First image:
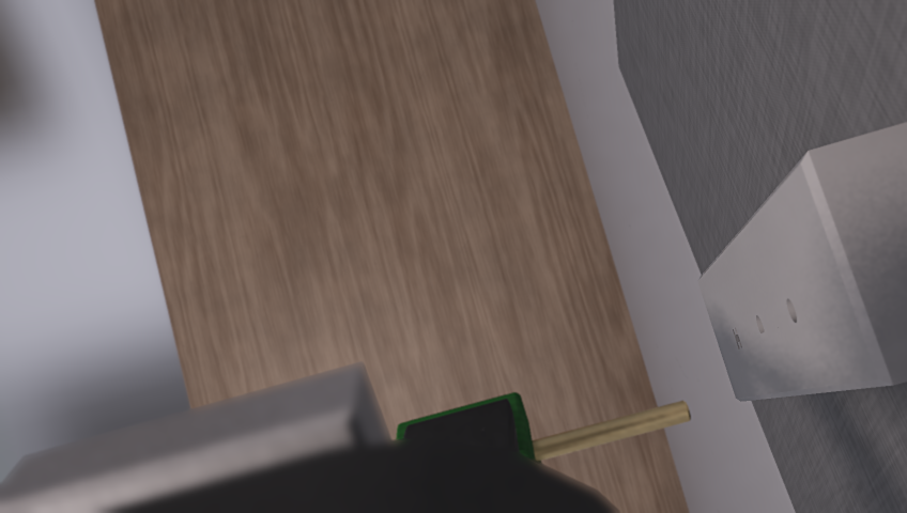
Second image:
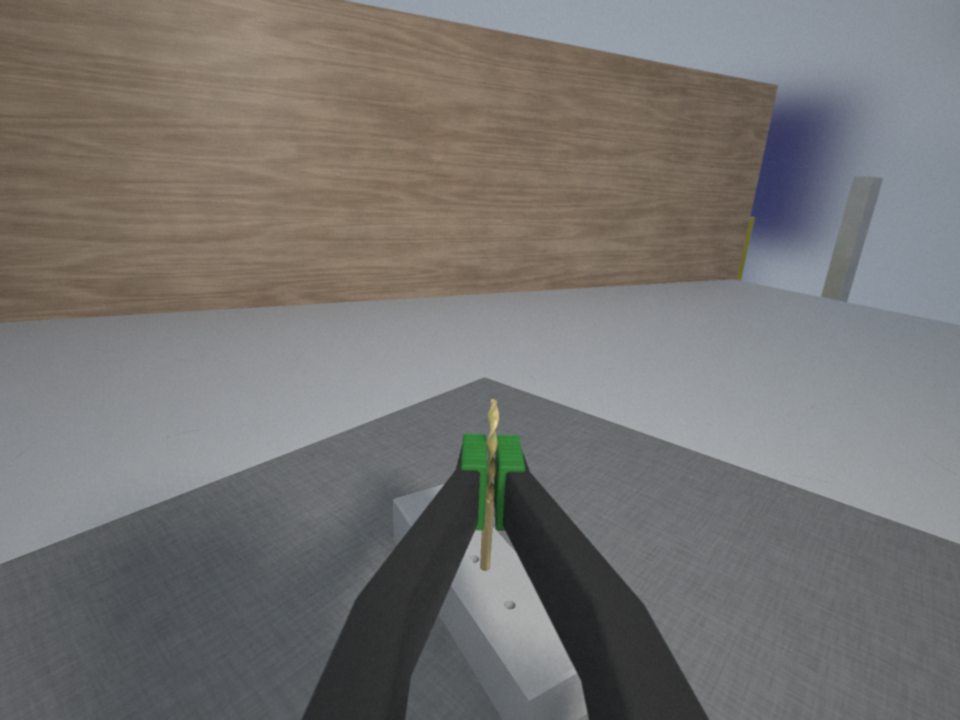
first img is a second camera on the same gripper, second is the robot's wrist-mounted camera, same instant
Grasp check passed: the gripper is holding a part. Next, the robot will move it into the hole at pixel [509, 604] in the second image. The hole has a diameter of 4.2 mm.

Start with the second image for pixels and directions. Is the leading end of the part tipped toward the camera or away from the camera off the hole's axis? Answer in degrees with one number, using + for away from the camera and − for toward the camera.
0
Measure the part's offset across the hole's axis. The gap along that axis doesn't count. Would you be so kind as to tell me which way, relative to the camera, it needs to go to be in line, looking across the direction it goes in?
Away from the camera
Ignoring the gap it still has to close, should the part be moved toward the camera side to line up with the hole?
No
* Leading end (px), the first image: (688, 410)
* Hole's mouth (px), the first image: (791, 310)
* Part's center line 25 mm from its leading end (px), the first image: (543, 448)
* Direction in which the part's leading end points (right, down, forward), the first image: [0.96, -0.27, -0.09]
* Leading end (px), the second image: (485, 568)
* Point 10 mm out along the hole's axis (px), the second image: (511, 583)
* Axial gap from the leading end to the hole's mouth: 21.0 mm
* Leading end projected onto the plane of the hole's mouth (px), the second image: (482, 615)
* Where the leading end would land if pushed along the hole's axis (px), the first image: (813, 376)
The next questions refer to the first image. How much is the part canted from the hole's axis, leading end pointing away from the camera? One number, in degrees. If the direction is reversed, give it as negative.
0
